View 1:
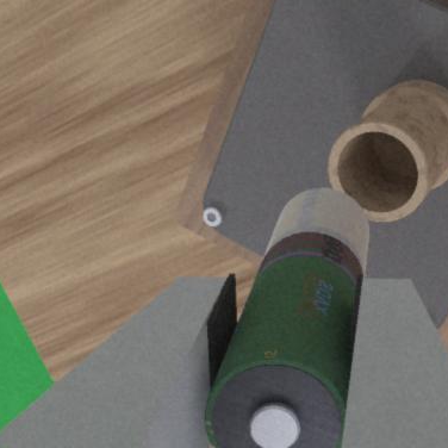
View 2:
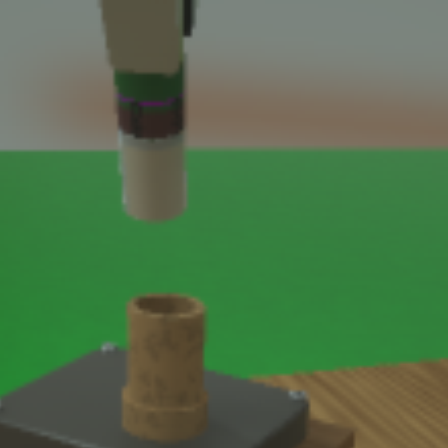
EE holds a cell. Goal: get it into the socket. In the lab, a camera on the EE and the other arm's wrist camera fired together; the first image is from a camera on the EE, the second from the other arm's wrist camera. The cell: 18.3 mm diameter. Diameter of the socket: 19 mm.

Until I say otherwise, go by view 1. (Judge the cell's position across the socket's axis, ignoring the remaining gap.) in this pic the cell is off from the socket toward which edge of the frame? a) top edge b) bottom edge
b
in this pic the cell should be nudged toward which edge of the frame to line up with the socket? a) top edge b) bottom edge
a
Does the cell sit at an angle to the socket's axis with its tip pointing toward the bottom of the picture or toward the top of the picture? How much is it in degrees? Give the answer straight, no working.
up, 1°
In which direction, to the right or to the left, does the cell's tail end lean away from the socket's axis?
right
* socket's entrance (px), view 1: x=377, y=172
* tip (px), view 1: x=323, y=230
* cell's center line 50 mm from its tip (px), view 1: x=291, y=362
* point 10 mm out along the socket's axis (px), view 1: x=363, y=185
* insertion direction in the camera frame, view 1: [0.27, -0.21, 0.94]
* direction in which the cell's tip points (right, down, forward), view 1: [0.01, -0.24, 0.97]
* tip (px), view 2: x=155, y=206
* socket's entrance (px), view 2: x=166, y=304
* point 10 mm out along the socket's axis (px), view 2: x=167, y=270
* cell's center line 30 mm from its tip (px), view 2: x=150, y=97
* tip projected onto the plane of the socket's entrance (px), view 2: x=154, y=300
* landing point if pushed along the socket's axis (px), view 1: x=365, y=189
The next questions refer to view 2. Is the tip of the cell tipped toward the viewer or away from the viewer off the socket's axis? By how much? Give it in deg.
away, 15°
